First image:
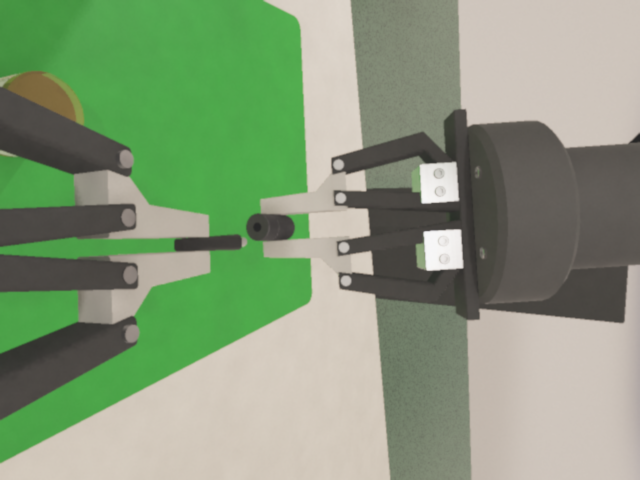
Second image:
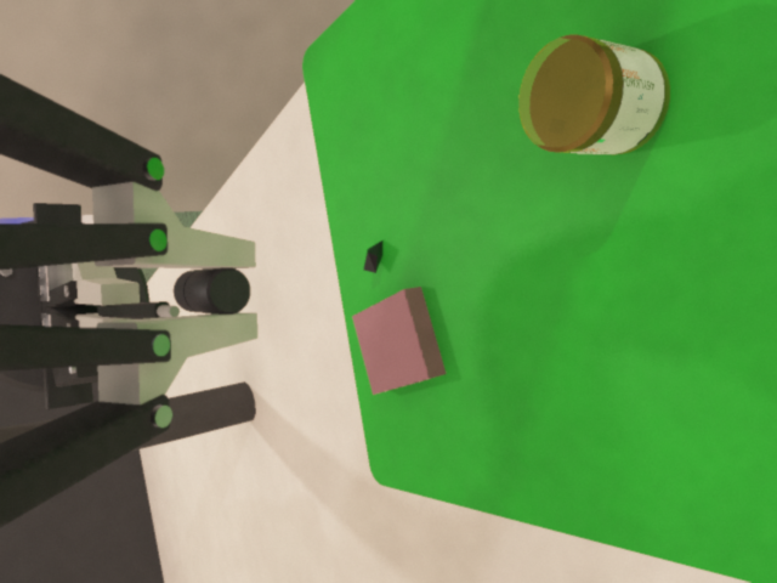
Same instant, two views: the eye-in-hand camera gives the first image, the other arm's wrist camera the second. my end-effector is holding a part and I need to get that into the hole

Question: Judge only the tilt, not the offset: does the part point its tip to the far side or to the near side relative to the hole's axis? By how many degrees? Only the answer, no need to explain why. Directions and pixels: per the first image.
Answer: 10° to the far side

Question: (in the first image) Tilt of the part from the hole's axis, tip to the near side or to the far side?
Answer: Far side
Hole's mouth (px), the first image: (257, 227)
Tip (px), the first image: (243, 241)
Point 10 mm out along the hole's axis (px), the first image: (244, 226)
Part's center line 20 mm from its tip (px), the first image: (220, 242)
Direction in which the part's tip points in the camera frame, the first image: [0.26, -0.02, 0.97]
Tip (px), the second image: (174, 311)
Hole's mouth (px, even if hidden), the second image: (193, 291)
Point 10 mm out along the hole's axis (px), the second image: (180, 291)
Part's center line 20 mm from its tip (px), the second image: (142, 311)
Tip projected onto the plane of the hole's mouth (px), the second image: (191, 312)
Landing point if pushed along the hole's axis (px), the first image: (260, 241)

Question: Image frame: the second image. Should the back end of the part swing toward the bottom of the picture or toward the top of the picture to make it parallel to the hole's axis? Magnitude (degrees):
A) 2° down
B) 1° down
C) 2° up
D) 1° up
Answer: C

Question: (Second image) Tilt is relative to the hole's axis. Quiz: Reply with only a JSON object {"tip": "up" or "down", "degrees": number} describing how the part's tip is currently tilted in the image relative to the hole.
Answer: {"tip": "up", "degrees": 2}
